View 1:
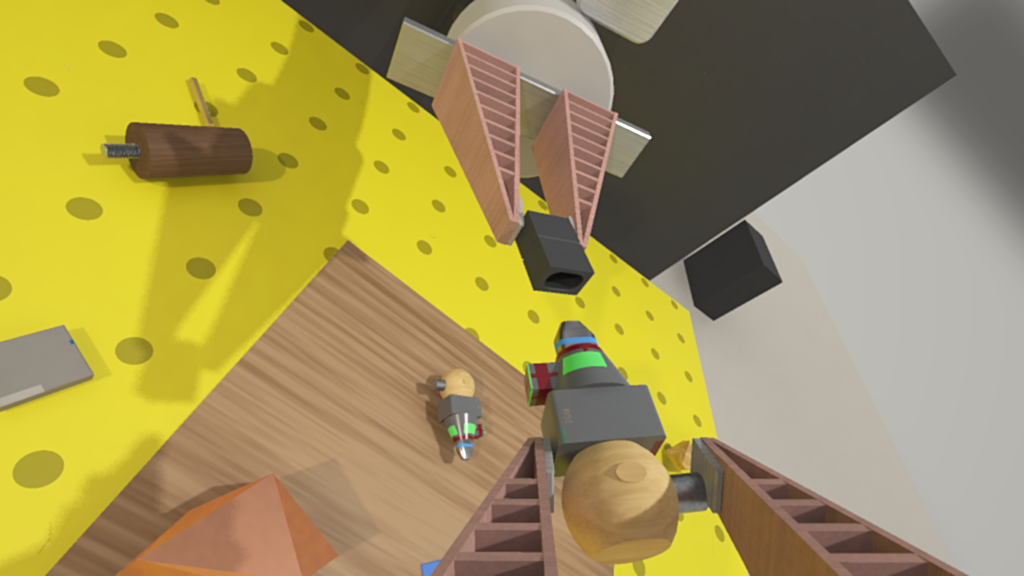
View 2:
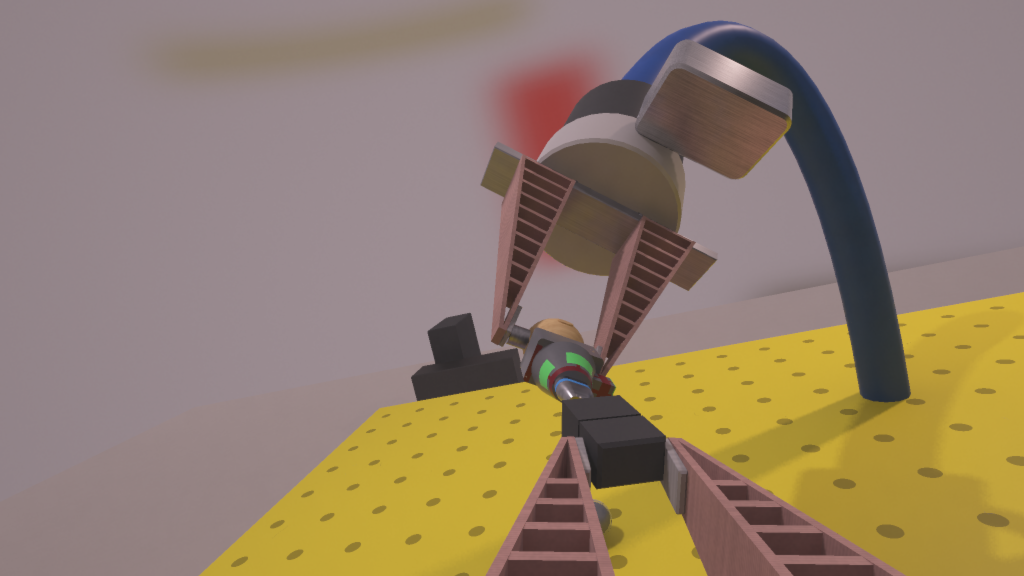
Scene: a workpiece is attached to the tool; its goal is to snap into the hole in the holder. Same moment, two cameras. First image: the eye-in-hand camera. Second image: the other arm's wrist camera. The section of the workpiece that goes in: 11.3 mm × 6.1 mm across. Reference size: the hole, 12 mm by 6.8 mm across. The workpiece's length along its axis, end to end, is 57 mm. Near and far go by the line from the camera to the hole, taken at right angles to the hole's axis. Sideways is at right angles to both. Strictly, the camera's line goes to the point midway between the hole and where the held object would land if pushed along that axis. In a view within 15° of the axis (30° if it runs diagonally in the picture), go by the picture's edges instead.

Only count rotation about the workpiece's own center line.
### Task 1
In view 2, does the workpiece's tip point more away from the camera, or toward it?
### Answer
toward

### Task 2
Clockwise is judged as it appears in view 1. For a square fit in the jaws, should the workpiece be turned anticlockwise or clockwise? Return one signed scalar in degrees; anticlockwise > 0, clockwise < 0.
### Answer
6

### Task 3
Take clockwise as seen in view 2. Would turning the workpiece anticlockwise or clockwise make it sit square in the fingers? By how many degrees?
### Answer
6° clockwise

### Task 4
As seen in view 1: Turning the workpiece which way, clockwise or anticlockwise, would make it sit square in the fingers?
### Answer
anticlockwise
